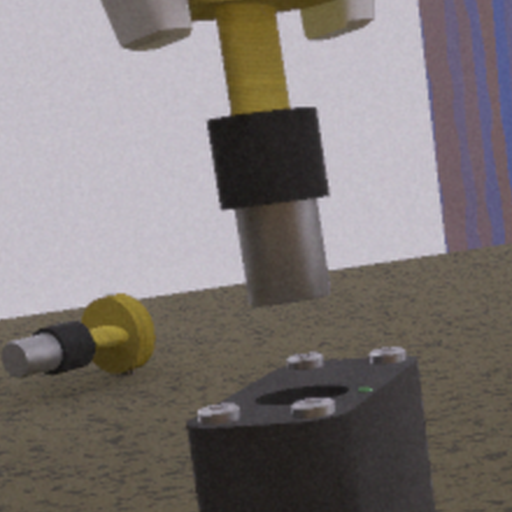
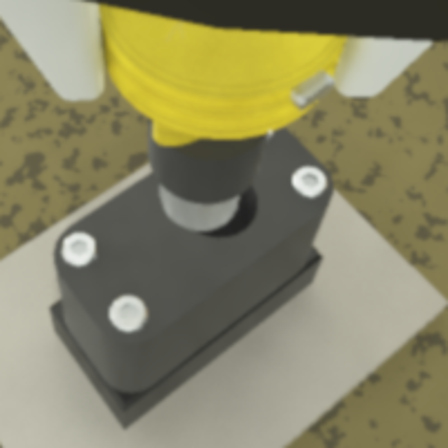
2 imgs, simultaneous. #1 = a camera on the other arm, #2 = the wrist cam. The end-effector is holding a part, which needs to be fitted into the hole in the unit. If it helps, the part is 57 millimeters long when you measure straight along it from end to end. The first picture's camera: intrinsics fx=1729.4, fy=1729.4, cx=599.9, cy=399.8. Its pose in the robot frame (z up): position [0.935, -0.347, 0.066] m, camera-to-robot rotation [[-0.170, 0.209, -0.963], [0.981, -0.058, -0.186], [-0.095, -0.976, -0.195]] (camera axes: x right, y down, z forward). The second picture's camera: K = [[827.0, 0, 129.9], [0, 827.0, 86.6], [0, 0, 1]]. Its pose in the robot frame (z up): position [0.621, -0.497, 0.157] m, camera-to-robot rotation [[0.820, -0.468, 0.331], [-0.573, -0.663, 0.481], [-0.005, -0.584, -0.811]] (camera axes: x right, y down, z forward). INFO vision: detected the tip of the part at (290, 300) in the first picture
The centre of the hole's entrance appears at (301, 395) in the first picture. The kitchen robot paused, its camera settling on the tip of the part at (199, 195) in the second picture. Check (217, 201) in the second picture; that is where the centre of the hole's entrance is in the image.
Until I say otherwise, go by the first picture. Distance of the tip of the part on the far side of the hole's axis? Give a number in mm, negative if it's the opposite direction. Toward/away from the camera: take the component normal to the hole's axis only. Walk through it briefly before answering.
The first picture: tip at (290, 300), hole at (301, 395)
The second picture: tip at (199, 195), hole at (217, 201)
Let g be the gap along the axis, d the offset away from the first picture's camera, and s the offset to the right in the first picture
s ≈ 0.2 mm
In the first picture it looks 15.5 mm out along the axis: 0.98 g + 0.17 d = 15.5
In the second picture it looks 0.4 mm out along the axis: 0.48 g - 0.81 d + 0.33 s = 0.4
Solving: g = 14.4 mm, d = 8.1 mm
Answer: +8.1
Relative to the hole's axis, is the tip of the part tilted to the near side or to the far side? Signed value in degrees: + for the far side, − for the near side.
-3
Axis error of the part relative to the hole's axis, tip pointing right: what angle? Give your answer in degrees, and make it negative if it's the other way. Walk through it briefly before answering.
Tip at (290, 300)
30 mm back along its center line: (262, 115)
If it were straight, that would be at (266, 115)
The difference has a component of 4.5 px left
At about 6.34 px/mm, that's 4.5 / 6.34 = 0.7 mm
Its back end leans asin(0.7 / 30) = 1° that way, so its tip points right
Answer: +1
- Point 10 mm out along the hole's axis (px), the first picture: (293, 333)
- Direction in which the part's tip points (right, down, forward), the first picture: [0.13, 0.98, 0.14]
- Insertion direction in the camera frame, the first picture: [0.09, 0.98, 0.20]
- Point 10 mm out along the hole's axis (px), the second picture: (222, 174)
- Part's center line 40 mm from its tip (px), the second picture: (215, 66)
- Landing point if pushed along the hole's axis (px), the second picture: (194, 232)
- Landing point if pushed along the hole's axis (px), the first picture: (302, 386)
